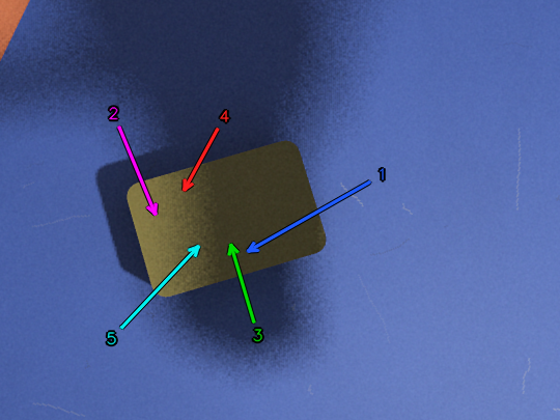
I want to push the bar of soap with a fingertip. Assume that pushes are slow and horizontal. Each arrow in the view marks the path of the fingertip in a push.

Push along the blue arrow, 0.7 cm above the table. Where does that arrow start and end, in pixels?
From (369, 182) to (248, 250)

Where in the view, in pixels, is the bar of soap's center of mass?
(223, 217)

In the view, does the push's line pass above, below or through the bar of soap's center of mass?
Below it

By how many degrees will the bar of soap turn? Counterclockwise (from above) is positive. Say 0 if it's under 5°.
-24
